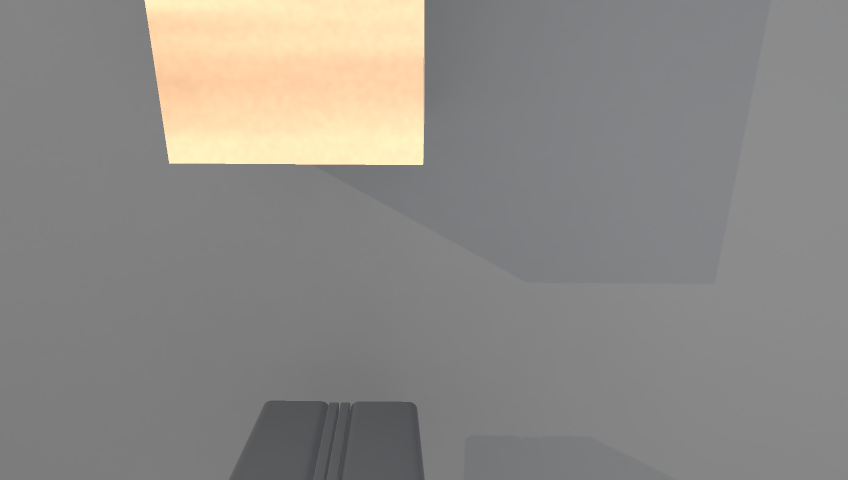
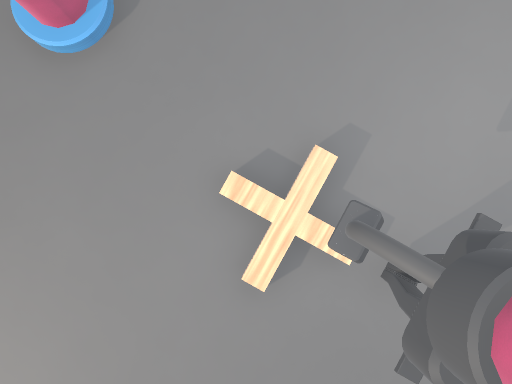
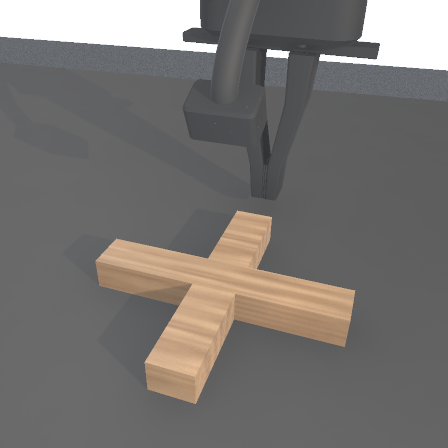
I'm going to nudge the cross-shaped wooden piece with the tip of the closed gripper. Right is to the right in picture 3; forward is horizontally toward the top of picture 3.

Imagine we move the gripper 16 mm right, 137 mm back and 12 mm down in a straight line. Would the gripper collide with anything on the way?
Yes
